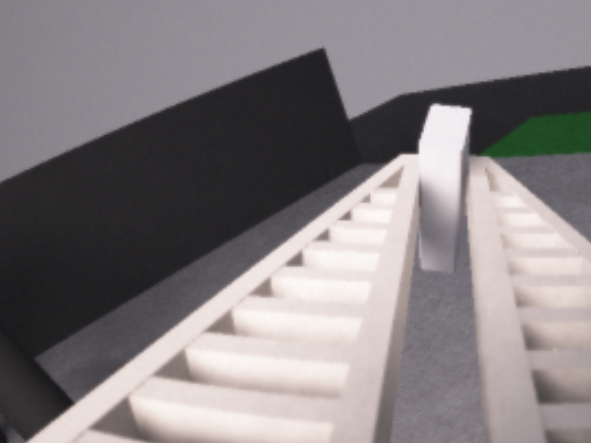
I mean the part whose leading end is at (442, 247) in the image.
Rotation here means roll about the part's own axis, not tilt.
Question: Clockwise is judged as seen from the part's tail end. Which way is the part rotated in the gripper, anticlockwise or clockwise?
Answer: Clockwise
